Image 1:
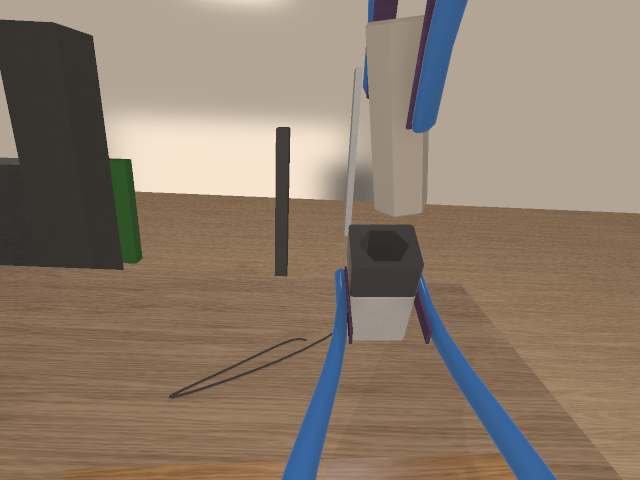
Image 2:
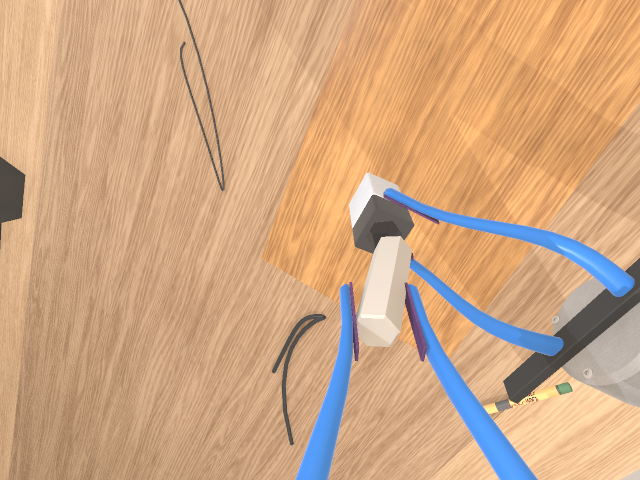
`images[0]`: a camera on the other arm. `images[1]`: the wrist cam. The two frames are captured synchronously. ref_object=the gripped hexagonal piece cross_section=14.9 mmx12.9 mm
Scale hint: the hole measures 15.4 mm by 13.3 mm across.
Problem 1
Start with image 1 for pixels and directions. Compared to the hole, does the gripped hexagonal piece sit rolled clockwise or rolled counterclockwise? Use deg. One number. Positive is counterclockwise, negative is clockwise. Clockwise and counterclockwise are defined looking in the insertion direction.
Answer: +7
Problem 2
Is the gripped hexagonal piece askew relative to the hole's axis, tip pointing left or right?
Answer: Right
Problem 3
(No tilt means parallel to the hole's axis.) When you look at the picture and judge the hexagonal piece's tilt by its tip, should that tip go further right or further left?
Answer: The tip should go further left.
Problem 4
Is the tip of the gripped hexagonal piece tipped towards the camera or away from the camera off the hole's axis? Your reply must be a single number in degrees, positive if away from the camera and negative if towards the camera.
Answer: -12
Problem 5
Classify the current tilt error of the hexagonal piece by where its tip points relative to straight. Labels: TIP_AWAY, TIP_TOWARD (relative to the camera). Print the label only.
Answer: TIP_TOWARD
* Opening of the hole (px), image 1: [384, 244]
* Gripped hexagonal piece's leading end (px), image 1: [400, 207]
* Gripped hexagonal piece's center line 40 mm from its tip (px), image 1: [398, 48]
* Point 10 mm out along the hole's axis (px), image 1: [388, 220]
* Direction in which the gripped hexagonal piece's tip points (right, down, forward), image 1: [0.12, 0.86, 0.49]
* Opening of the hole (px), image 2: [383, 235]
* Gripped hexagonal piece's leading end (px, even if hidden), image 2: [392, 249]
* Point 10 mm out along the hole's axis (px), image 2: [387, 248]
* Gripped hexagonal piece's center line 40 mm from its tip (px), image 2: [378, 319]
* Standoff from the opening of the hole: 15 mm
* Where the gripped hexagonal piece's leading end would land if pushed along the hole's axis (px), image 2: [387, 230]
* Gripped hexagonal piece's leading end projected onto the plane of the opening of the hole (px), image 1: [393, 245]
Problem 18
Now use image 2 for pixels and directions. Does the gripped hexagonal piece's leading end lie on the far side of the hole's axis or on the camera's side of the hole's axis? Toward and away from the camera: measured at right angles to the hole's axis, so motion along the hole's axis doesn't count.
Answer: Camera's side
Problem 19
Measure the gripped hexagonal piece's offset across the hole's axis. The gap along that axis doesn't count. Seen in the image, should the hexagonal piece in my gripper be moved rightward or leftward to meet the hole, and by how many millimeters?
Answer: Leftward, 2 mm
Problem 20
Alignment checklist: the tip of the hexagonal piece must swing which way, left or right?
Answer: left
